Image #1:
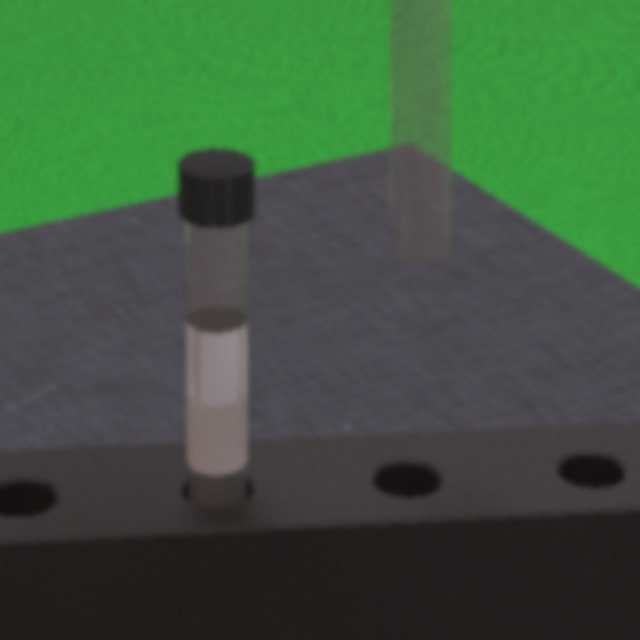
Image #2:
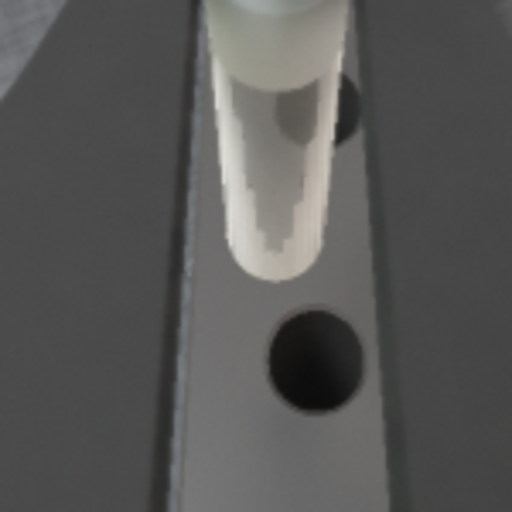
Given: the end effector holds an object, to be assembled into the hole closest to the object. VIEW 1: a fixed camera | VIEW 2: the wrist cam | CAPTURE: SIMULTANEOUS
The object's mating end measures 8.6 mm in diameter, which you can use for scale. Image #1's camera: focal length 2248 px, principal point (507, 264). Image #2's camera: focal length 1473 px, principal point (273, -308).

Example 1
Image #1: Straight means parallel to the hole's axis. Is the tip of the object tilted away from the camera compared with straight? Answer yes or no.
yes

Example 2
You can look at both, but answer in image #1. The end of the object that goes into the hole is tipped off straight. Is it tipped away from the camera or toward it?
away

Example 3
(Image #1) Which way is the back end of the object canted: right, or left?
It's canted left.

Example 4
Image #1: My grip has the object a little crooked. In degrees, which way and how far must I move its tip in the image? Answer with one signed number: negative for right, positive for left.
3°

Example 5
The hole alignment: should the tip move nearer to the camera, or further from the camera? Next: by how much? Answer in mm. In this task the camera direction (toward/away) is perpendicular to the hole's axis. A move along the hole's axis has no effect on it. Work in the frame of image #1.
3.6 mm nearer

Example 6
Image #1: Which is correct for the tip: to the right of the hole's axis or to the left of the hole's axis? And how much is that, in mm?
0.7 mm right

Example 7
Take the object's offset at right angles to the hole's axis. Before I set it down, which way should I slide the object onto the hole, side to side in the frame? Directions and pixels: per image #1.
Left

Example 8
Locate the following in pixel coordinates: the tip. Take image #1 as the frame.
(421, 252)

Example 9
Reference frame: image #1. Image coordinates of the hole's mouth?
(407, 477)

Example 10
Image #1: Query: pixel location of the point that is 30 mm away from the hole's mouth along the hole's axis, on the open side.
(414, 302)

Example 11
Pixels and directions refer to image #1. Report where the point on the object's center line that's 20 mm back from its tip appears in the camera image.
(420, 127)

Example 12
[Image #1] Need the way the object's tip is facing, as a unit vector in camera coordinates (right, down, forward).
[-0.01, 0.88, 0.47]

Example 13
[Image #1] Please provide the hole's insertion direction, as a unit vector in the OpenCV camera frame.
[-0.06, 0.90, 0.44]

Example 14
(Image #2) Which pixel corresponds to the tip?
(275, 233)

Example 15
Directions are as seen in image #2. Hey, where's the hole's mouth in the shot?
(316, 358)

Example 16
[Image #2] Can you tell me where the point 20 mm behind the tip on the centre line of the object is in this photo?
(276, 161)

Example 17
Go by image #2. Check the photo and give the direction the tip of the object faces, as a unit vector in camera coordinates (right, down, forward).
[0.00, 0.58, 0.82]

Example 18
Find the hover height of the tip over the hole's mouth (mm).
36.4

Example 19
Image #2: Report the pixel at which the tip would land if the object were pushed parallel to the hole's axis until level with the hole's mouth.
(284, 345)

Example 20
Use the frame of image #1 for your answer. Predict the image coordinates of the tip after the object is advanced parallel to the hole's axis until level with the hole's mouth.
(412, 465)

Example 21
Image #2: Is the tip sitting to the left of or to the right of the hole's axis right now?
left

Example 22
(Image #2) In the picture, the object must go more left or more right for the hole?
More right
